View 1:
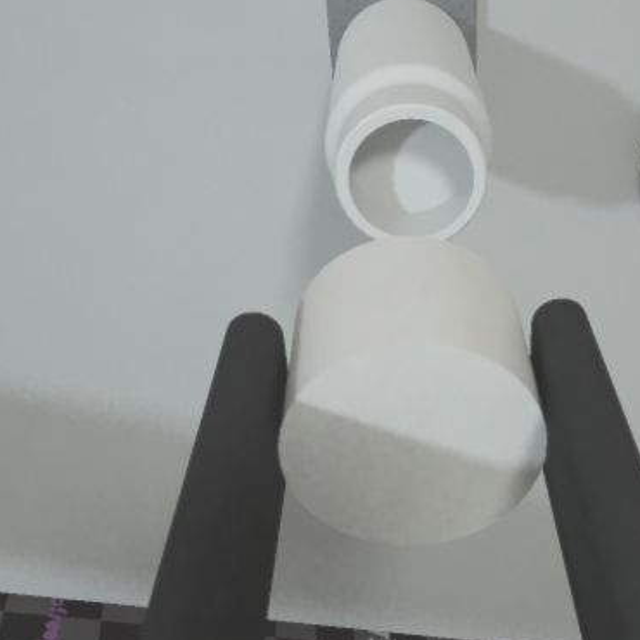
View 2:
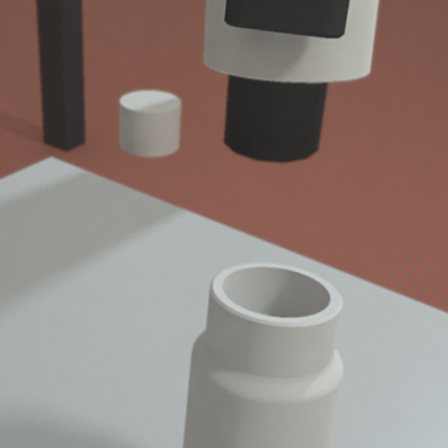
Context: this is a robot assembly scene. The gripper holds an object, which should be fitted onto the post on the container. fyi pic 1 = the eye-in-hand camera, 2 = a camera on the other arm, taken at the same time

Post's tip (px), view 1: x=411, y=180
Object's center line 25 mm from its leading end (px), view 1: x=412, y=432
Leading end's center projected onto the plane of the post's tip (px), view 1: x=402, y=201
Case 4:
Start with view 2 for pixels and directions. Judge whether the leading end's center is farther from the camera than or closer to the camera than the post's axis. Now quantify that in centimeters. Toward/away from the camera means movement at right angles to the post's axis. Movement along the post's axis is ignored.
Farther, 0.26 cm
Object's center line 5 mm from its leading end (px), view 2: x=287, y=44
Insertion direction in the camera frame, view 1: [-0.06, -0.56, 0.83]
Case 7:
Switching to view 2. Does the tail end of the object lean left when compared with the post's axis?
Yes
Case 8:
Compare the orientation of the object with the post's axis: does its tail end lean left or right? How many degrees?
Left, 2 degrees
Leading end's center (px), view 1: x=408, y=335
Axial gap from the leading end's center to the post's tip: 5.58 cm
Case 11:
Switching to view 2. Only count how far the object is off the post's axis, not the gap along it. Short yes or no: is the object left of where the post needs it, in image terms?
Yes
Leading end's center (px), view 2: x=285, y=66
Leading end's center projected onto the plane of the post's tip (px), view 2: x=259, y=283
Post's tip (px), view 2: x=276, y=290
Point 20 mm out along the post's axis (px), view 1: x=414, y=219
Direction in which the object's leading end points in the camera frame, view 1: [-0.06, -0.59, 0.81]
